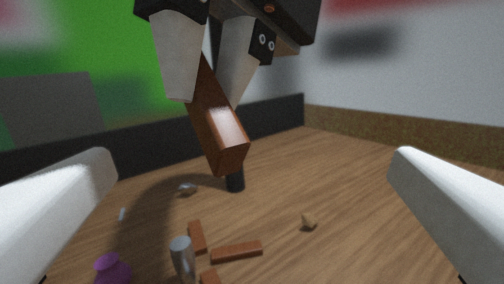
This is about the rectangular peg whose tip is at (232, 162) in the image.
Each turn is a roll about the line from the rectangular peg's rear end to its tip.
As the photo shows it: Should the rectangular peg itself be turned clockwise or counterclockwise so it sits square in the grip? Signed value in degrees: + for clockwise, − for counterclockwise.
+31
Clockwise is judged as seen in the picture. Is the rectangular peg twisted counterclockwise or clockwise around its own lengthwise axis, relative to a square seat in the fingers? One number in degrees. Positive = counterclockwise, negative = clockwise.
+31
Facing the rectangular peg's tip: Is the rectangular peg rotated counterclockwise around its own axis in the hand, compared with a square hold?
Yes
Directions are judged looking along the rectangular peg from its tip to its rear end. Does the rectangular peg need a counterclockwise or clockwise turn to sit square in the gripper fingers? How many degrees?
Clockwise, 31°
